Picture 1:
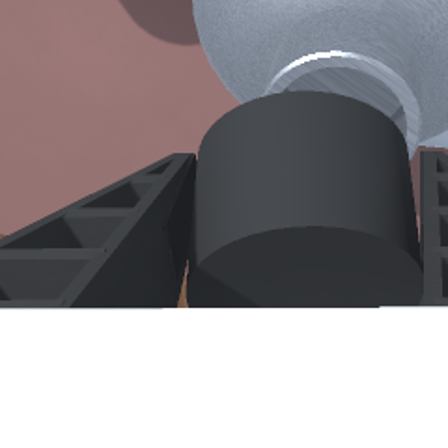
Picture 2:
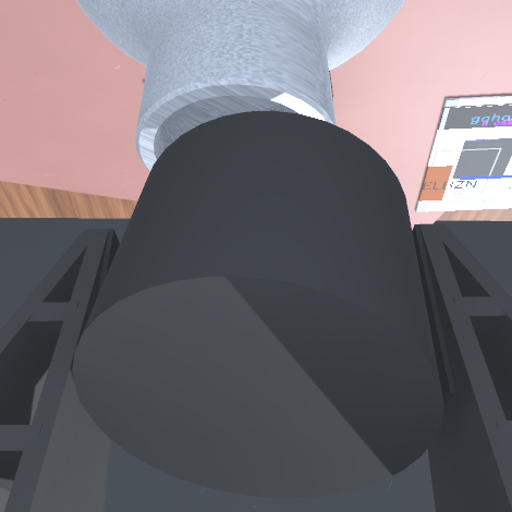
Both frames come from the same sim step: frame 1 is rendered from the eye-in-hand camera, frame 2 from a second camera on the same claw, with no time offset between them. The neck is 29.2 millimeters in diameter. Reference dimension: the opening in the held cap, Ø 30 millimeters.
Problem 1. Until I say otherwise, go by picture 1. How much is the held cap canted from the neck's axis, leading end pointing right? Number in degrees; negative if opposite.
-9

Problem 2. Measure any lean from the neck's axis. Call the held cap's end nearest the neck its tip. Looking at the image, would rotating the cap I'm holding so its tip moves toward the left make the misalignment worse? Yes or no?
Yes

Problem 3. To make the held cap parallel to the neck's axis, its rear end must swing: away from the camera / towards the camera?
Towards

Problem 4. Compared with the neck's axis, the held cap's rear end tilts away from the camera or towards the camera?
Away
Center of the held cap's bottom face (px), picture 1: [304, 162]
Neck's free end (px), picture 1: [339, 126]
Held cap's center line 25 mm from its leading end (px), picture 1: [307, 293]
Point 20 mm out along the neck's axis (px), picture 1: [329, 192]
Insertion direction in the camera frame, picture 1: [0.01, -0.52, 0.85]
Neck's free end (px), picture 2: [236, 152]
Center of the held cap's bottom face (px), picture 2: [272, 222]
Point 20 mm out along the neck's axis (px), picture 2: [234, 282]
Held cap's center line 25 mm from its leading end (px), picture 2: [253, 402]
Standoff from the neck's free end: 0.0116 m
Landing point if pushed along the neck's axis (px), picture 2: [270, 151]
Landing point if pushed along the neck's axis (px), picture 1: [312, 126]
